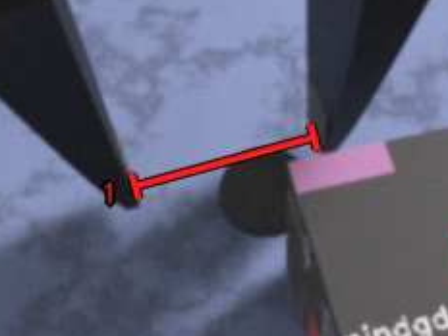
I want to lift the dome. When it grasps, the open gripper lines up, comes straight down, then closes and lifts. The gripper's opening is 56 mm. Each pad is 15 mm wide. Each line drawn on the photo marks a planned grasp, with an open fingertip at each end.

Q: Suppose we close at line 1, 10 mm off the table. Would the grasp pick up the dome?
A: No.
